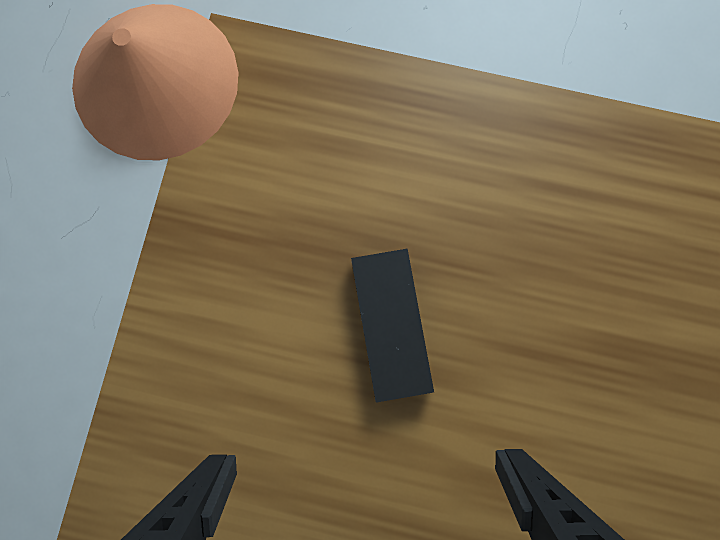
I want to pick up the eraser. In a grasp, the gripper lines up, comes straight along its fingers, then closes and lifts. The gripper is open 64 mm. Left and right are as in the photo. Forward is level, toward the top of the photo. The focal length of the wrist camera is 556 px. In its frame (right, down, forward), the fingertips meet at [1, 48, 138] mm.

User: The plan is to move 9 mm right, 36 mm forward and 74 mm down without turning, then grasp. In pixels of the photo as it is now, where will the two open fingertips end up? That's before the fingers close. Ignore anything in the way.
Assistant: [306, 328] and [471, 324]

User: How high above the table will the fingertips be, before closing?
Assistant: 7 mm

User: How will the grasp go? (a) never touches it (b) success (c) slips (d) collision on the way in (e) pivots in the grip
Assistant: b
